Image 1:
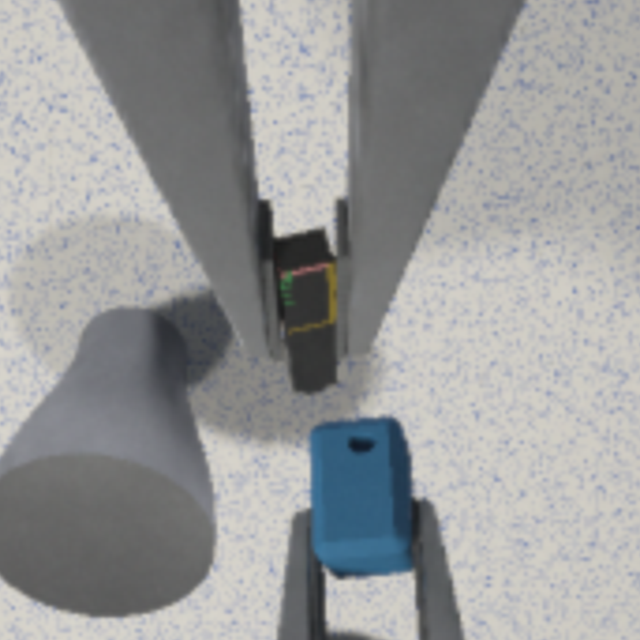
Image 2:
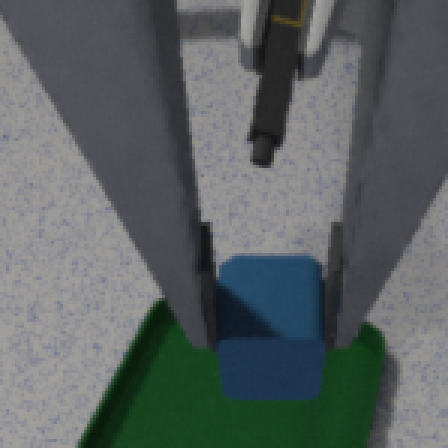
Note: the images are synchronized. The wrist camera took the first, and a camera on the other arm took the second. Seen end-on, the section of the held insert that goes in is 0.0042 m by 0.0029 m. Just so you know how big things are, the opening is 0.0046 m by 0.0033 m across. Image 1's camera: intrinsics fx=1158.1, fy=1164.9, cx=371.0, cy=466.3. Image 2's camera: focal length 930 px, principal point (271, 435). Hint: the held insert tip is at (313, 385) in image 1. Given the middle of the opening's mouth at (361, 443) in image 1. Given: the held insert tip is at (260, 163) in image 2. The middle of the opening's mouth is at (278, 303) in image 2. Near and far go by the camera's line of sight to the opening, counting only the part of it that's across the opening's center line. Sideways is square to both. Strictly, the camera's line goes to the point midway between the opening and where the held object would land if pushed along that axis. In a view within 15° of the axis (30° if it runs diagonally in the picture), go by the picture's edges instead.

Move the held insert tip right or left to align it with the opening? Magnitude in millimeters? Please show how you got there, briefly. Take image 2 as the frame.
Leading end at (260, 163), opening at (278, 303)
Gap along the axis ≈ 28.2 mm
Pushed straight in, it lands at (260, 300)
Its miss has a component of 18.5 px left
Scale that way ≈ 5.71 px/mm
Offset = 18.5 / 5.71 = 3.2 mm
Final answer: Right, 3.2 mm
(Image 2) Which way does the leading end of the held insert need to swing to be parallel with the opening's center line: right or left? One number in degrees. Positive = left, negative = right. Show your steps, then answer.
Leading end at (260, 163)
30 mm back along its center line: (285, 25)
If it were straight, that would be at (261, 33)
The difference has a component of 24.3 px right
At about 5.16 px/mm, that's 24.3 / 5.16 = 4.7 mm
Its tail end leans asin(4.7 / 30) = 9° that way, so its leading end points left
Final answer: -9
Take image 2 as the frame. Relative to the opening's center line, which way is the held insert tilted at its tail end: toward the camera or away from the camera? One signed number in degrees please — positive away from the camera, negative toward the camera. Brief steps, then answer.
Leading end at (260, 163)
30 mm back along its center line: (285, 25)
If it were straight, that would be at (261, 33)
The difference has a component of 10.7 px toward the camera
At about 3.83 px/mm, that's 10.7 / 3.83 = 2.8 mm
Its tail end leans asin(2.8 / 30) = 5° that way, so its leading end points away from the camera
Final answer: -5
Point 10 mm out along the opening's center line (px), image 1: (353, 421)
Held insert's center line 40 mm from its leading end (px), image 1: (305, 273)
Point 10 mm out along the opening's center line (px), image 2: (278, 253)
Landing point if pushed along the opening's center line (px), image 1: (343, 450)
